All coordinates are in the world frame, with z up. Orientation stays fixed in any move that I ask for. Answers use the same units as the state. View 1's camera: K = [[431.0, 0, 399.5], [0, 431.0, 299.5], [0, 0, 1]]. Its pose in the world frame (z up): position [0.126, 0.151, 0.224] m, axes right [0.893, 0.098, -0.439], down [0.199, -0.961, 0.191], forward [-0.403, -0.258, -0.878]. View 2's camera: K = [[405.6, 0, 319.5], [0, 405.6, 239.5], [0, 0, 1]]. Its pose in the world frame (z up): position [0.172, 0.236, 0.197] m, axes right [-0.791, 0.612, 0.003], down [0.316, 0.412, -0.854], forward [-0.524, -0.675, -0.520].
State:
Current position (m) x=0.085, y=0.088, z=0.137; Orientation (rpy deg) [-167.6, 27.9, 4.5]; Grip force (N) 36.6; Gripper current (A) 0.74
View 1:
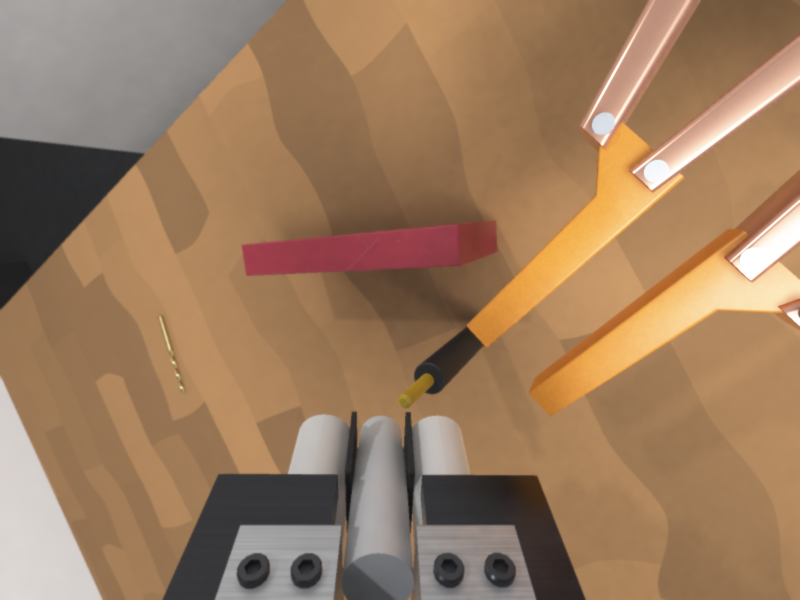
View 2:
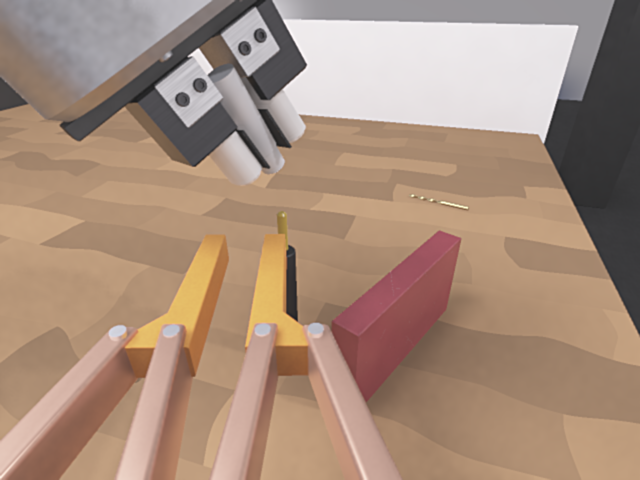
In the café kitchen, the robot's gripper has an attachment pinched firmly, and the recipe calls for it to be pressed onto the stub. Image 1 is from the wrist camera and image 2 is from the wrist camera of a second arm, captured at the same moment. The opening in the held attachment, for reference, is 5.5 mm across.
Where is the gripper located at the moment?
x=0.085, y=0.088, z=0.137
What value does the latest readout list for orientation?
[-167.6, 27.9, 4.5]
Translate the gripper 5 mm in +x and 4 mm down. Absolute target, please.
x=0.090, y=0.088, z=0.133
